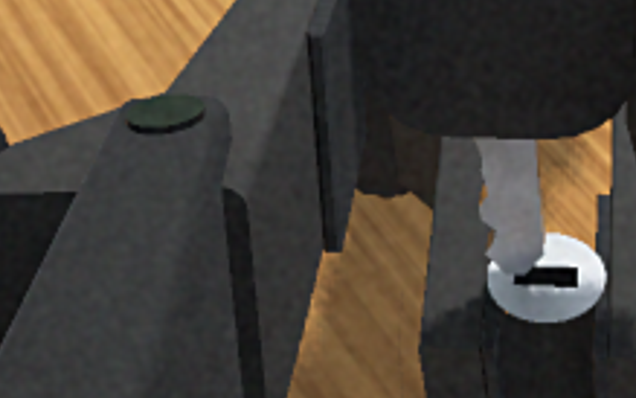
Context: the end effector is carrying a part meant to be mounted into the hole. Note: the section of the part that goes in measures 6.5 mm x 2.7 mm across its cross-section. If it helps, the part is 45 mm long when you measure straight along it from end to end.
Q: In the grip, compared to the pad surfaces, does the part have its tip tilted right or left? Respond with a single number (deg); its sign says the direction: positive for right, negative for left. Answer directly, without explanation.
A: 3
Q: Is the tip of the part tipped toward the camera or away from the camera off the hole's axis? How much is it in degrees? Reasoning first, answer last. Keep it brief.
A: Tip at x=515, y=264
30 mm back along its center line: x=493, y=36
If it were straight, that would be at x=499, y=29
The difference has a component of 5.9 px toward the camera
At about 6.13 px/mm, that's 5.9 / 6.13 = 1.0 mm
Its rear end leans asin(1.0 / 30) = 2° that way, so its tip points away from the camera
Answer: away, 2 degrees
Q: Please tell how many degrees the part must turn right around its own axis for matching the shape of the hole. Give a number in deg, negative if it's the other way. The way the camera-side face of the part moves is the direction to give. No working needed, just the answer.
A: 1
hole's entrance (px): x=545, y=276
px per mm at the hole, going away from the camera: 7.1
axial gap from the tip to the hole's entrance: 1.7 mm
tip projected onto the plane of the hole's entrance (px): x=516, y=276
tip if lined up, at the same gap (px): x=545, y=264
